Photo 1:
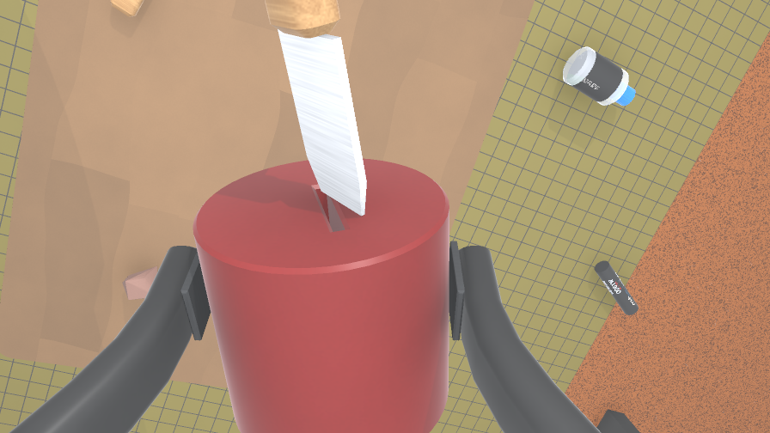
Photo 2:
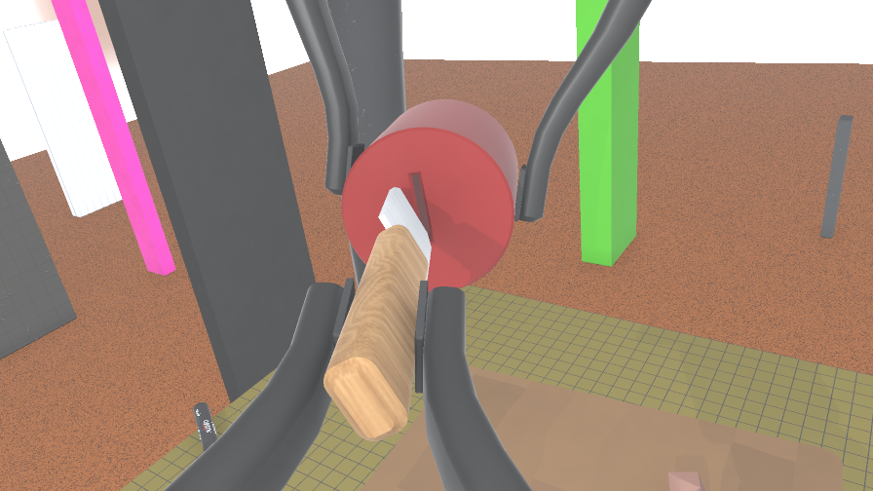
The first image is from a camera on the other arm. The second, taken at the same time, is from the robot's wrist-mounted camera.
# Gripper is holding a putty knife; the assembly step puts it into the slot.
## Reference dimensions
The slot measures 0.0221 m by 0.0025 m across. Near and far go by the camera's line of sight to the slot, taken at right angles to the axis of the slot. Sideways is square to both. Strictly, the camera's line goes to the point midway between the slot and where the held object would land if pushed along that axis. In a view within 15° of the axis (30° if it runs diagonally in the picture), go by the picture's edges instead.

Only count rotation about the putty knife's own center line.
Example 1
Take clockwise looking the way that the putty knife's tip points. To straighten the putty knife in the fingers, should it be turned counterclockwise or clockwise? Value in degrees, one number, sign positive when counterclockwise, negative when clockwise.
-31.3
